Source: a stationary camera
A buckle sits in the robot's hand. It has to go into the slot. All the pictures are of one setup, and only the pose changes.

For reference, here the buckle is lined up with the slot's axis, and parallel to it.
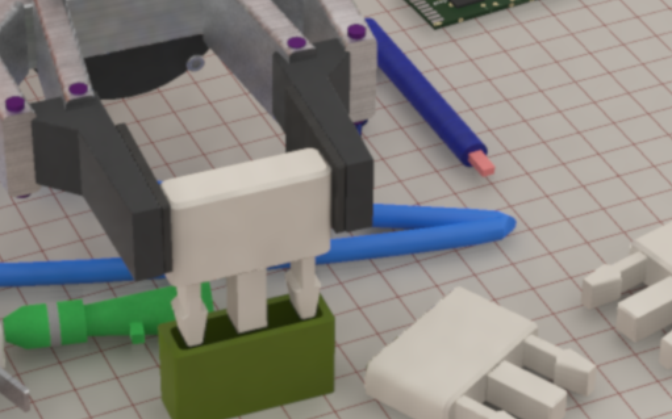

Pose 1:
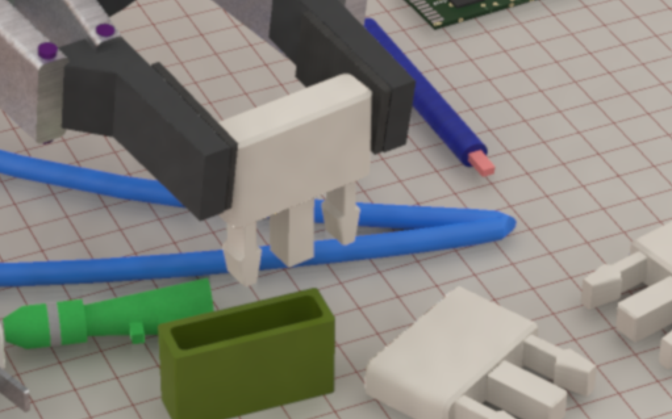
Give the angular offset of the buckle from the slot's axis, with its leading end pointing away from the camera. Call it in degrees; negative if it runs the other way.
0

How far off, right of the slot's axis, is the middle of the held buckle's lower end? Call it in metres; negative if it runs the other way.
+0.0105

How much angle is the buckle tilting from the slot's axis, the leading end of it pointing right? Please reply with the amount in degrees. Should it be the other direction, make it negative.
0
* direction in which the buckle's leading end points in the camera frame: [0.01, 0.80, 0.60]
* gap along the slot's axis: 0.0093 m

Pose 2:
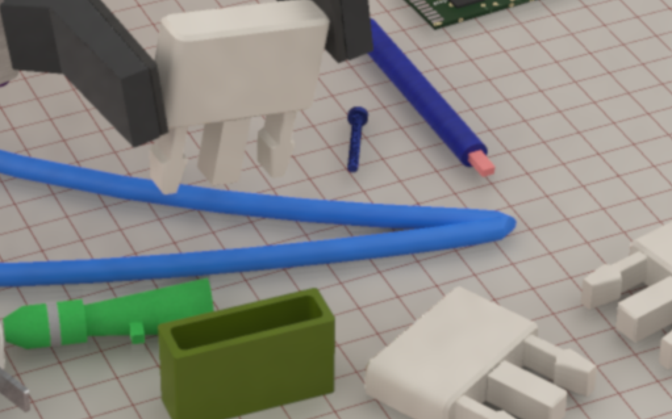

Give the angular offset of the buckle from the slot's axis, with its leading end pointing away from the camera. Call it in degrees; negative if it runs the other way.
-4

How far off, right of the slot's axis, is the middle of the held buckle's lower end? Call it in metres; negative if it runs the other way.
-0.0061

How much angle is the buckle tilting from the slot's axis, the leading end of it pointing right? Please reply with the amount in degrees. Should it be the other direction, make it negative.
-10
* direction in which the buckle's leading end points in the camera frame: [-0.15, 0.83, 0.54]
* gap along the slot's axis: 0.0332 m

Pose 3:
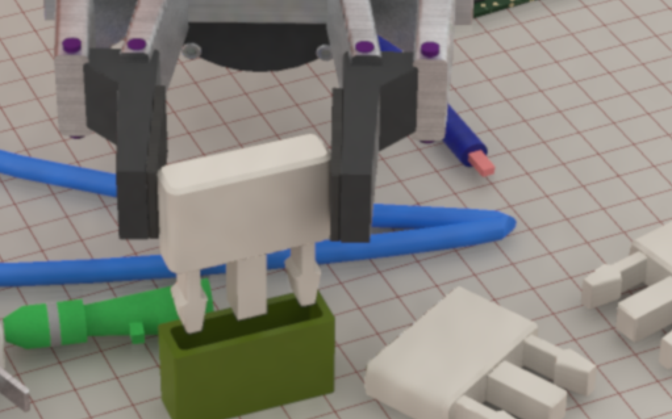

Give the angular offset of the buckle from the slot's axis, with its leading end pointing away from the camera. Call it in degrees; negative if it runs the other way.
0

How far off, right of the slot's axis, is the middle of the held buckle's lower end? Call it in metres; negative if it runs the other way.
0.0000

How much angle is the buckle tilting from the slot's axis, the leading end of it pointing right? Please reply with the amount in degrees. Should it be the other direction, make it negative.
0
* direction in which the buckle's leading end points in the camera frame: [0.02, 0.80, 0.60]
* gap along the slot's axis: 0.0045 m

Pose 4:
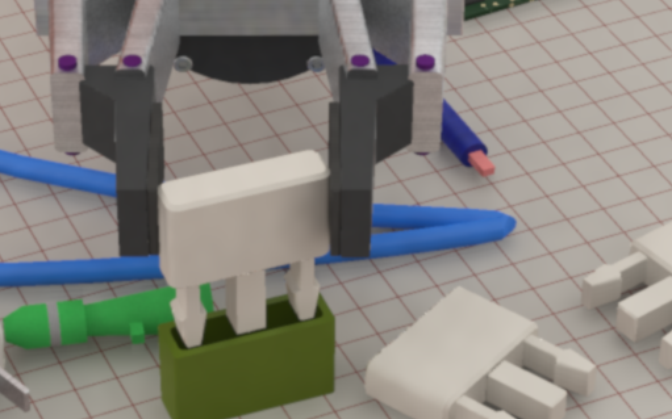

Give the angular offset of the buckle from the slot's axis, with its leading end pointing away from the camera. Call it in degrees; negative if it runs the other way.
0

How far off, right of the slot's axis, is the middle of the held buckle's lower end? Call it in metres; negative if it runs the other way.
-0.0003

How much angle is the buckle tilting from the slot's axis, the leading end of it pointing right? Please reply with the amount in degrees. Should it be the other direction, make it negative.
0
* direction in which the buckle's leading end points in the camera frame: [0.01, 0.79, 0.61]
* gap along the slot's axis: 0.0002 m

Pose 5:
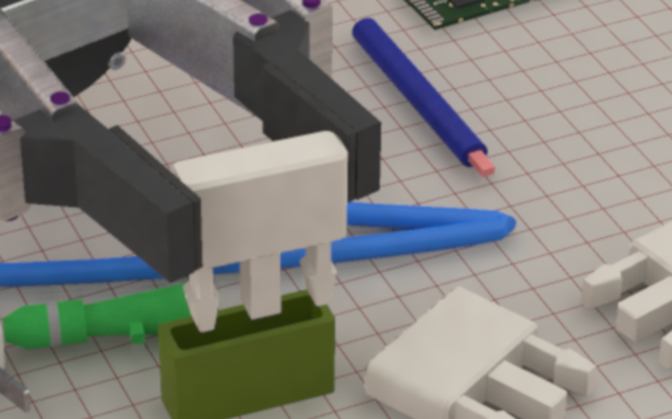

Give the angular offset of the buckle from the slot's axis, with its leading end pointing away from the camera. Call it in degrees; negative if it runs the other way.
0

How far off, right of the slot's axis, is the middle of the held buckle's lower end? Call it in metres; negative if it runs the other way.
+0.0031

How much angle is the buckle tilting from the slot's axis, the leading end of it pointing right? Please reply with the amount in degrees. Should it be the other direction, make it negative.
0
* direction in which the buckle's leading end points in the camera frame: [0.02, 0.80, 0.60]
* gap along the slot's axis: 0.0113 m

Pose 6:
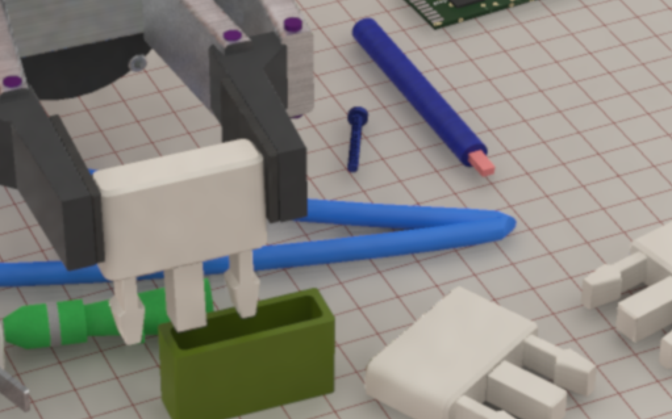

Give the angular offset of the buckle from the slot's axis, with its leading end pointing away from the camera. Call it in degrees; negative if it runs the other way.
-5

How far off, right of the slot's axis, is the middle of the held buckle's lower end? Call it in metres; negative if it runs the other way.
-0.0138

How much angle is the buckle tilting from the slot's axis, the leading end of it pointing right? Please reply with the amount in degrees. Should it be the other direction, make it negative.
+2
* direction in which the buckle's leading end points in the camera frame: [0.05, 0.85, 0.53]
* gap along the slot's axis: 0.0037 m

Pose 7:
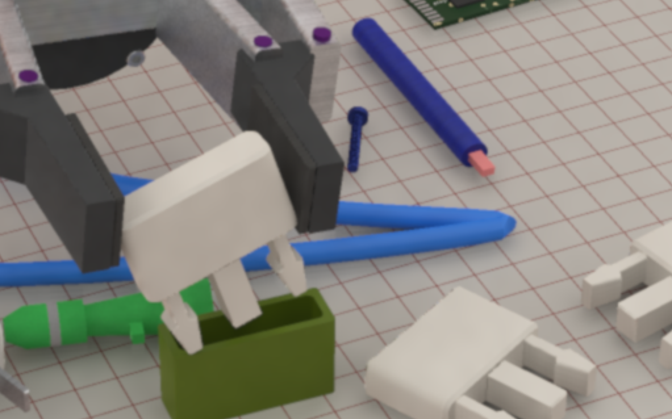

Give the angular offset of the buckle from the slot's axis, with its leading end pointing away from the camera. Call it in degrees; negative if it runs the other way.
+2

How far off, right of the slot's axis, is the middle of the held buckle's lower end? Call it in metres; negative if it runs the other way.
-0.0010

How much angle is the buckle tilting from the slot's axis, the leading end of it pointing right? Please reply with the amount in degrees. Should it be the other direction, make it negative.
+16
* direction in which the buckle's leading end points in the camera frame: [0.30, 0.74, 0.60]
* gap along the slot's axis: 0.0046 m
